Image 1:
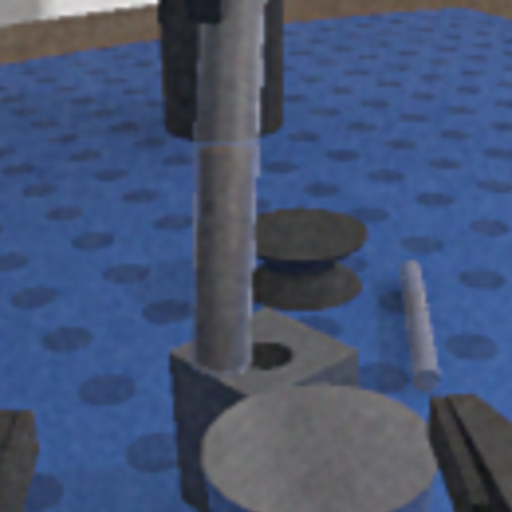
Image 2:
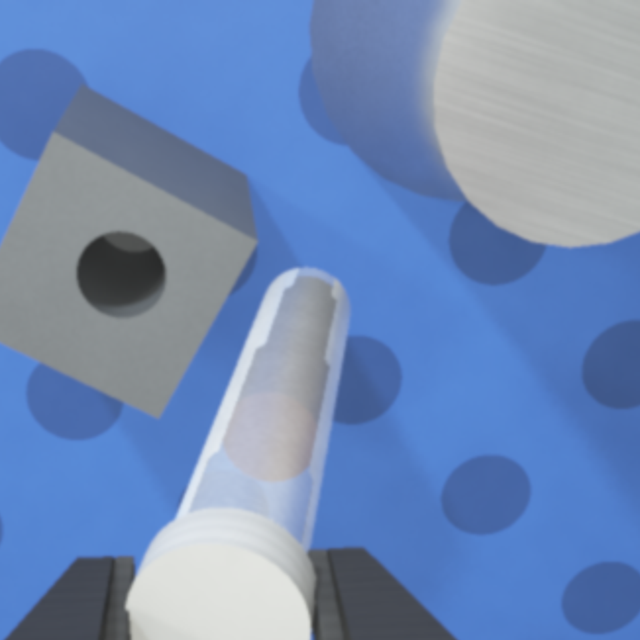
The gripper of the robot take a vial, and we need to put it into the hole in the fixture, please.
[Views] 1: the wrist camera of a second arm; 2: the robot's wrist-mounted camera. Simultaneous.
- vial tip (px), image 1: [219, 366]
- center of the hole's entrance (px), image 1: [266, 355]
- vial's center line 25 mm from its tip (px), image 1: [222, 258]
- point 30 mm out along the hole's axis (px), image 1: [264, 247]
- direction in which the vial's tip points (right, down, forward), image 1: [-0.05, 0.93, 0.36]
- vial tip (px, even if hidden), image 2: [307, 308]
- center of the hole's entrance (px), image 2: [121, 275]
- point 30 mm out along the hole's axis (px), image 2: [108, 339]
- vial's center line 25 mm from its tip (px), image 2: [290, 366]
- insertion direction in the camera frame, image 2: [-0.06, -0.46, 0.89]
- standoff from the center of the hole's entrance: 12.8 mm
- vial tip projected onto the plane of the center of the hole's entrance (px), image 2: [300, 283]
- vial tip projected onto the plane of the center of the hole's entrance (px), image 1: [222, 413]
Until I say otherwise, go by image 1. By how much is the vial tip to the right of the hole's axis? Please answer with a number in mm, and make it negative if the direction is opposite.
-11.1
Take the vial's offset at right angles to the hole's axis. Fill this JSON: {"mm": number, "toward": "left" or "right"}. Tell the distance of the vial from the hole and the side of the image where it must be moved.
{"mm": 11.1, "toward": "right"}
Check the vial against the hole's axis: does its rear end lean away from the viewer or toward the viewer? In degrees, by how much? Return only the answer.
away, 8.9°
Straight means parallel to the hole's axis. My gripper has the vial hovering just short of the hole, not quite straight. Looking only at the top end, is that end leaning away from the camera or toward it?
Away from the camera.
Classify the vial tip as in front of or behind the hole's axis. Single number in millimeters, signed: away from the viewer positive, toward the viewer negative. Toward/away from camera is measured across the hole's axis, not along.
-26.2
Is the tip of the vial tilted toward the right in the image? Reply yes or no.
no
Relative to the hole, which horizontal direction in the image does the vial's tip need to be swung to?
Right
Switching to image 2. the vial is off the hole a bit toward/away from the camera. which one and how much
away, 2.0 mm
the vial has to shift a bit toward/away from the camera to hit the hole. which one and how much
toward, 2.0 mm
